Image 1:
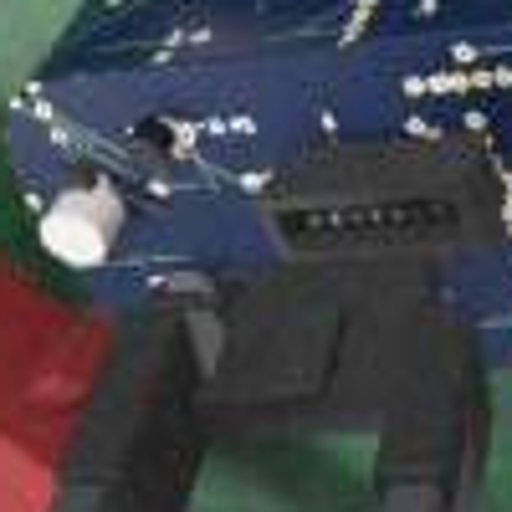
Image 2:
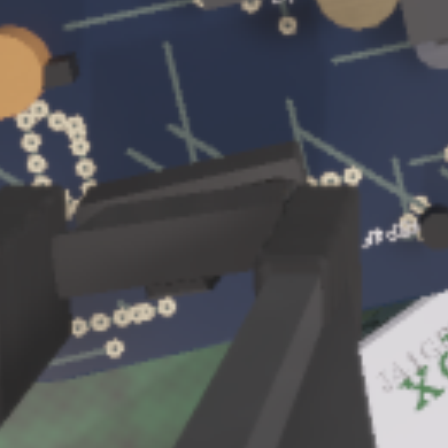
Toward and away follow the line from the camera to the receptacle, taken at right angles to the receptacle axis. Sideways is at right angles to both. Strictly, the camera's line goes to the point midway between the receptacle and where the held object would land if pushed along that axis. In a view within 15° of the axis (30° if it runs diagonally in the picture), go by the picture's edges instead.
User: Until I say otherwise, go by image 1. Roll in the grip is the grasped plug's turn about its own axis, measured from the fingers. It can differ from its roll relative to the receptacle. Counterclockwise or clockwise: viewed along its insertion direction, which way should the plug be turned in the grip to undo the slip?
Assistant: It should be turned clockwise in the grip.

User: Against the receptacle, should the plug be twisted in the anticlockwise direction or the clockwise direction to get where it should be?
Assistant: anticlockwise

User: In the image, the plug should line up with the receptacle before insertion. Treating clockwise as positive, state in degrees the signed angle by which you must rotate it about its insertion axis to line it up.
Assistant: -4°

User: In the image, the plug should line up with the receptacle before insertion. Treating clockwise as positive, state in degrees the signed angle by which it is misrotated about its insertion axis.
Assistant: +4°

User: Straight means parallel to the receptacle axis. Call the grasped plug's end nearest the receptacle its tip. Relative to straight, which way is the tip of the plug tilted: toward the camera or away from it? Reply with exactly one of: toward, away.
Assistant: toward

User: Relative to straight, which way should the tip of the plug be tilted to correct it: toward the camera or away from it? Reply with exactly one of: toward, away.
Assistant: away

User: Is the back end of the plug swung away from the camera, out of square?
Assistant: Yes

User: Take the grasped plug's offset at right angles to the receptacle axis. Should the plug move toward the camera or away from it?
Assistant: toward

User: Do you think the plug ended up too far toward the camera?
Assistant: No

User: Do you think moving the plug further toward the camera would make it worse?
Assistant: No

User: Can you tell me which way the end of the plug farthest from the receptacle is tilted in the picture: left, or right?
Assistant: Right

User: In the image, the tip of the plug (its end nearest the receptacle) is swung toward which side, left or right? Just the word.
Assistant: left

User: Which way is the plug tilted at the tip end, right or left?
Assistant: Left
